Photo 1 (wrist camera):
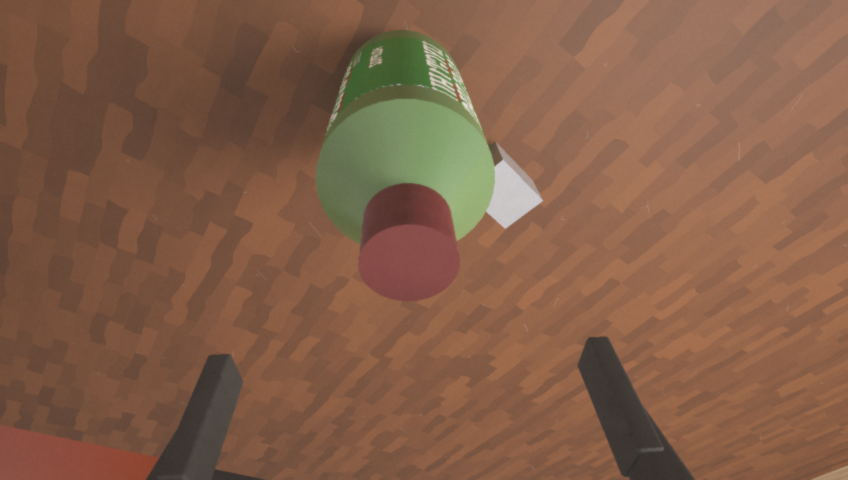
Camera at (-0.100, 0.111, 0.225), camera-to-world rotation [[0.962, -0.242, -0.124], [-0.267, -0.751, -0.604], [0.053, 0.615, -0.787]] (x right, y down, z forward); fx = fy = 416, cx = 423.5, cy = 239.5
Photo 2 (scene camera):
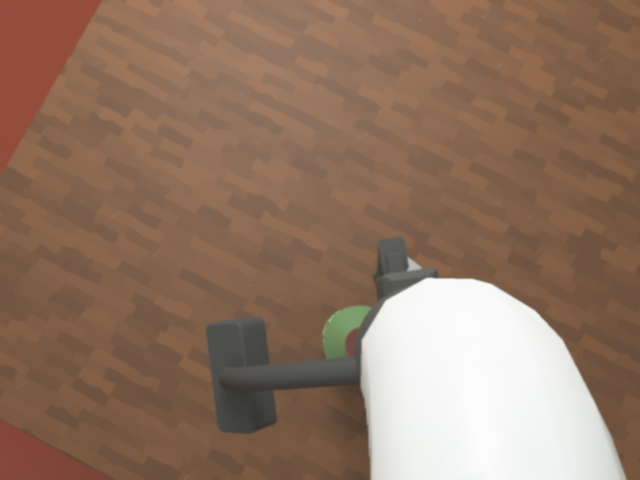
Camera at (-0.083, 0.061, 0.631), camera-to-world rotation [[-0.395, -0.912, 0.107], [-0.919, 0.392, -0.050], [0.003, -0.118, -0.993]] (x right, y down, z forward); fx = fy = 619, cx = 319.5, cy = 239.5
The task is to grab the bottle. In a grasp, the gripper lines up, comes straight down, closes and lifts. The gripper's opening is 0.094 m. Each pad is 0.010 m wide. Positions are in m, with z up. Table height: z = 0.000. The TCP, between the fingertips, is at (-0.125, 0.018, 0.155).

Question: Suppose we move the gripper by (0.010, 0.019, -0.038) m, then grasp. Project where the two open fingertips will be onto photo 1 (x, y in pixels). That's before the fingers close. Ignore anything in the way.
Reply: (270, 220) and (567, 210)

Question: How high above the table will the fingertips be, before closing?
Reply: 0.117 m

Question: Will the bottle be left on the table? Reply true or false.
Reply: false

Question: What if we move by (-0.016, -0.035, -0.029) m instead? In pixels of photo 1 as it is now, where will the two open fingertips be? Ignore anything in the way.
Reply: (272, 364) and (517, 352)

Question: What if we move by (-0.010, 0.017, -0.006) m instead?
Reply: (174, 317) and (531, 302)

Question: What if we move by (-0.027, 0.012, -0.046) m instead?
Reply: (189, 251) and (457, 241)

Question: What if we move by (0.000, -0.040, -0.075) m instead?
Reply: (331, 279) and (529, 271)

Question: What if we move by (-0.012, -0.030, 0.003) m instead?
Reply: (251, 438) and (549, 422)

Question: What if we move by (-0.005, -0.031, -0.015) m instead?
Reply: (287, 385) and (556, 371)

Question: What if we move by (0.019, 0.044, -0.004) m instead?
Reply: (214, 210) and (656, 195)
